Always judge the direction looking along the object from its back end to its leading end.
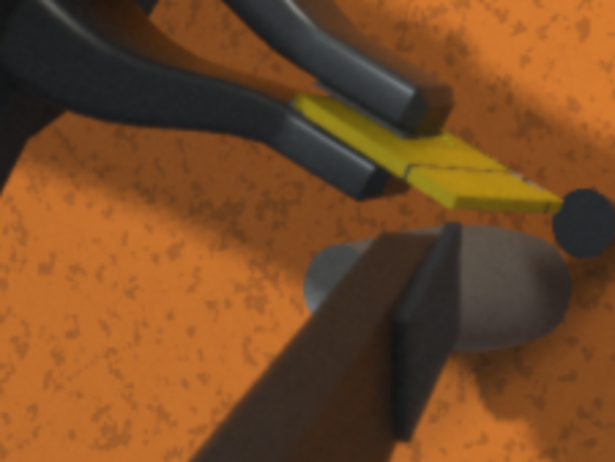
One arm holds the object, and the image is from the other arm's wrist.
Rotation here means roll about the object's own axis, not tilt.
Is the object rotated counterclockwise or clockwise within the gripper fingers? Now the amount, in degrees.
6 degrees clockwise
